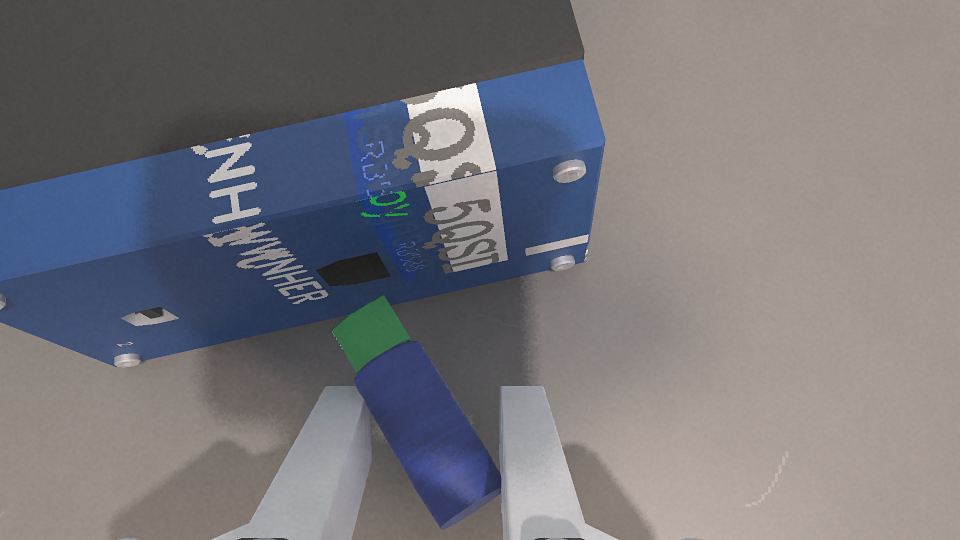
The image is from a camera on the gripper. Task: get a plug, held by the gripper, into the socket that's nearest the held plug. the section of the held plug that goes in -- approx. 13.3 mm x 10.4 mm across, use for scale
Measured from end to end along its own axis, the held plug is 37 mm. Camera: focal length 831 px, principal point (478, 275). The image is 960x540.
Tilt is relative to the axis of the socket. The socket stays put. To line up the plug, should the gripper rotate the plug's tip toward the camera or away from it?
Rotate the tip 4° toward the camera.
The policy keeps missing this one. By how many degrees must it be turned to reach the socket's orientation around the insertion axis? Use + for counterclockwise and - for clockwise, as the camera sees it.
4°
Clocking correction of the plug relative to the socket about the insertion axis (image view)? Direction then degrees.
CCW 4 deg
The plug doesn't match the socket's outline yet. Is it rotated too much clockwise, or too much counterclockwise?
It's rotated too much clockwise.
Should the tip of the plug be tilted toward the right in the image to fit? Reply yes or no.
yes
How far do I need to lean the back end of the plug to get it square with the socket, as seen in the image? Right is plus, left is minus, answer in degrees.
-20°
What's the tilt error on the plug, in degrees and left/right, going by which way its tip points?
20° left
